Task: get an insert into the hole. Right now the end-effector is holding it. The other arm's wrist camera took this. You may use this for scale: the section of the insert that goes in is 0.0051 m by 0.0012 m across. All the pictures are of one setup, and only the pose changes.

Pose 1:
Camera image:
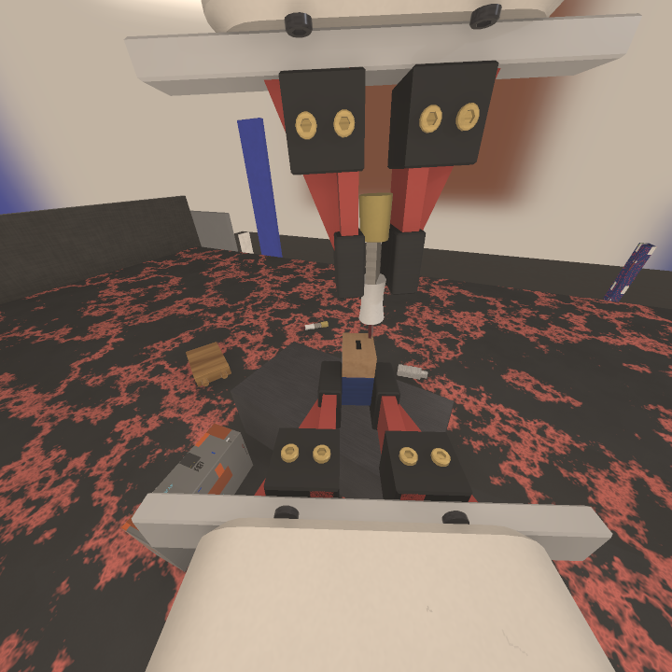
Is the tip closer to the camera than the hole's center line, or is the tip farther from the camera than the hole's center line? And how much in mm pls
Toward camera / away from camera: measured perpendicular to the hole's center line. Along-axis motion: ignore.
Farther, 6.9 mm

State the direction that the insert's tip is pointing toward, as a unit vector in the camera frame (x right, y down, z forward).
[0.05, 0.83, 0.56]

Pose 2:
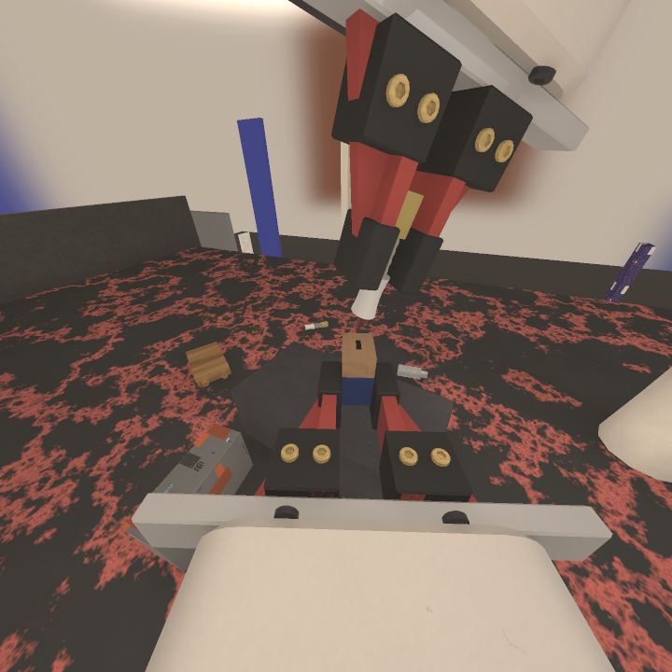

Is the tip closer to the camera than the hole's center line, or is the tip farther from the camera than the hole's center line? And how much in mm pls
Farther, 6.2 mm

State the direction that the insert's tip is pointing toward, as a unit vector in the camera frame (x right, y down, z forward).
[-0.26, 0.81, 0.53]

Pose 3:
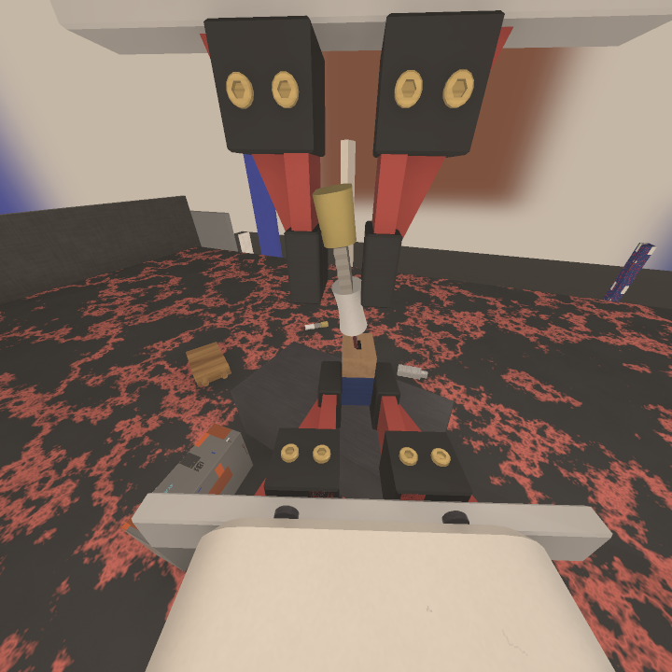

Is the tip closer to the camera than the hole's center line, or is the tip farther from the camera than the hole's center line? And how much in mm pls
Closer, 3.4 mm

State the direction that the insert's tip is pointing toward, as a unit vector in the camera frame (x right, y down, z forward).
[0.17, 0.75, 0.64]

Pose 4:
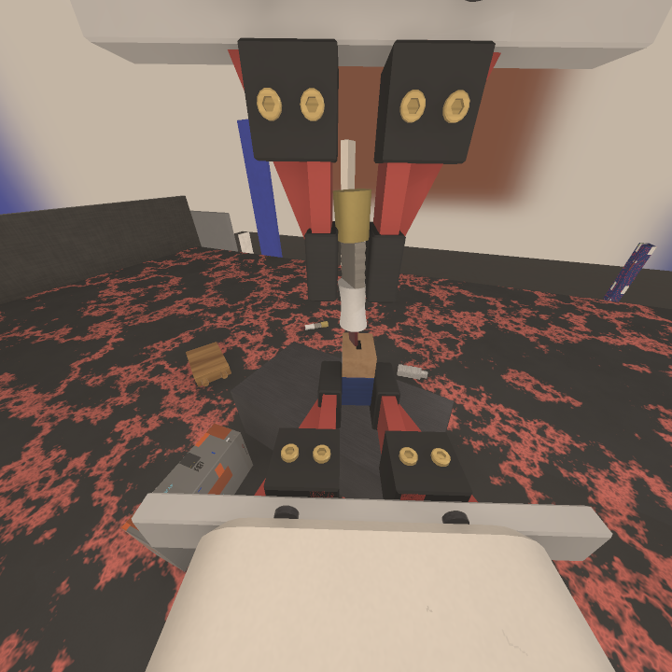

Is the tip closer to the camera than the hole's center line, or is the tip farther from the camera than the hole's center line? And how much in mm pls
Closer, 0.8 mm

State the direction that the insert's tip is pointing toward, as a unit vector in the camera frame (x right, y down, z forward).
[0.05, 0.83, 0.56]

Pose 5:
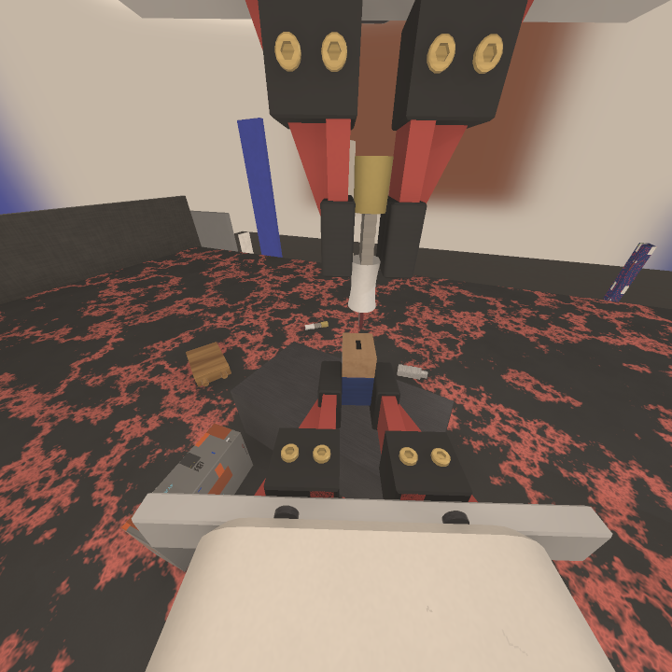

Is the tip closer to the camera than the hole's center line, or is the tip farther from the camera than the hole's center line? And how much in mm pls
0.0 mm

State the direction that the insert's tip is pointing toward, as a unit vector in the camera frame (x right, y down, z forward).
[-0.01, 0.83, 0.56]

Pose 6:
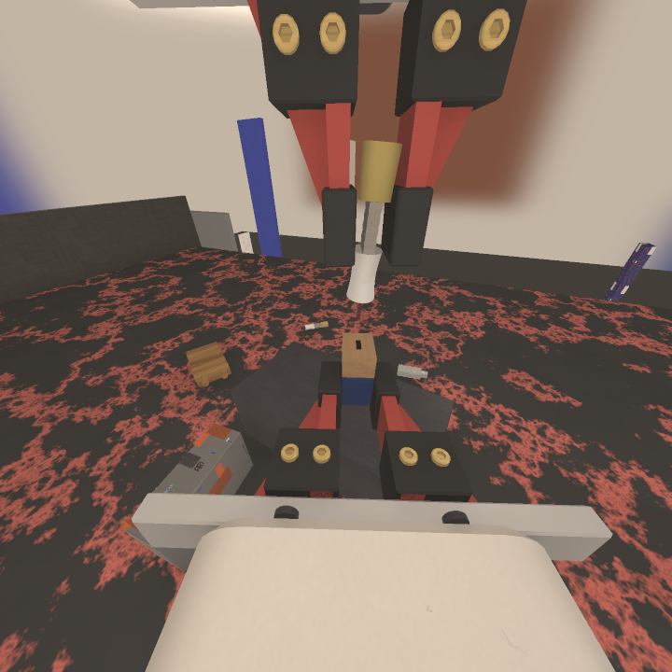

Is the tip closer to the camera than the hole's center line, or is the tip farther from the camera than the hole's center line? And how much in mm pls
Farther, 1.3 mm

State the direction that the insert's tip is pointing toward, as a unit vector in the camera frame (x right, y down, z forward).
[-0.07, 0.82, 0.57]

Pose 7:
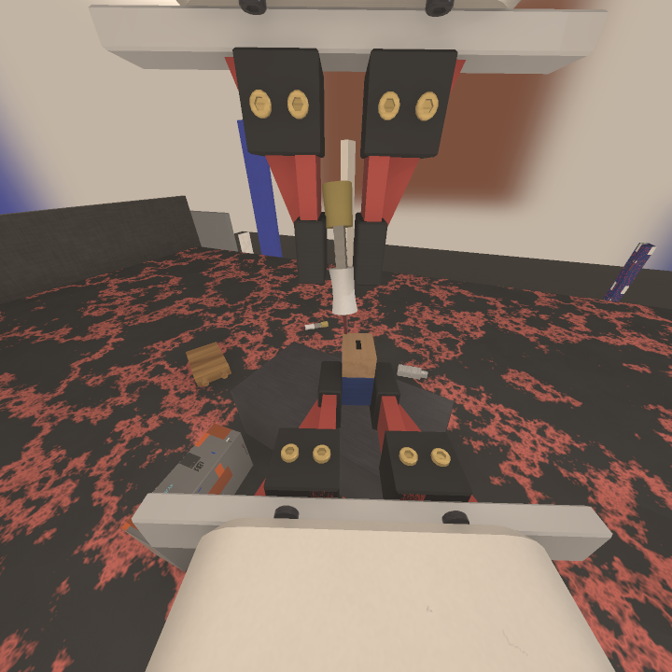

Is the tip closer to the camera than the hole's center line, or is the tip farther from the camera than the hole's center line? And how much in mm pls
Farther, 2.4 mm

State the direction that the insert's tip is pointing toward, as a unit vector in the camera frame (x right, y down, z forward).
[0.07, 0.94, 0.32]
